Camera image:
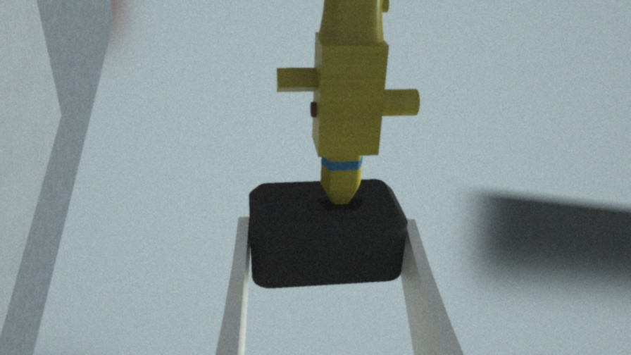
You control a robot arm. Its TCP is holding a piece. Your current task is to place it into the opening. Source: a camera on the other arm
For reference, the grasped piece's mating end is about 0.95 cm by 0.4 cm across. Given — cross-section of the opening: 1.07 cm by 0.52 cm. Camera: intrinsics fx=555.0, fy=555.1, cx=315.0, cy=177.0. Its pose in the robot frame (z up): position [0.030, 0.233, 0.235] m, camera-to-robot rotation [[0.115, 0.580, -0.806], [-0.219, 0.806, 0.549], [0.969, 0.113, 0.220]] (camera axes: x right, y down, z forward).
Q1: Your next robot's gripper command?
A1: It's lined up and straight, so slide it straight in.

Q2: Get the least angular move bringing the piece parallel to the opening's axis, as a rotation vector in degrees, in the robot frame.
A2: [0, 0, -1]

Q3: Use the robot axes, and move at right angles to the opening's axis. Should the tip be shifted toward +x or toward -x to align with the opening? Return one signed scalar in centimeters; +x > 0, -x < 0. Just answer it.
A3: 0.0

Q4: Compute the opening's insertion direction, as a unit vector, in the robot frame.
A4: [0.12, 0.98, 0.18]

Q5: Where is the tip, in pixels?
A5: x=340, y=201

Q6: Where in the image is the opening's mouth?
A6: x=341, y=203

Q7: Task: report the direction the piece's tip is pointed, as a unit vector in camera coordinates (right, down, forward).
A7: [-0.03, 0.87, 0.49]

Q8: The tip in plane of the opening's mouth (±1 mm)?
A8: Yes

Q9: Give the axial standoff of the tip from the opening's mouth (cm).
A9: 0.0

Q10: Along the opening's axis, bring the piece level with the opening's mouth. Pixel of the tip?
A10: x=340, y=202

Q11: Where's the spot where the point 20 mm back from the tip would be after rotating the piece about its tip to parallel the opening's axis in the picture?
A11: x=345, y=123

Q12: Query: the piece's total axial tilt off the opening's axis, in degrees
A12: 0.5
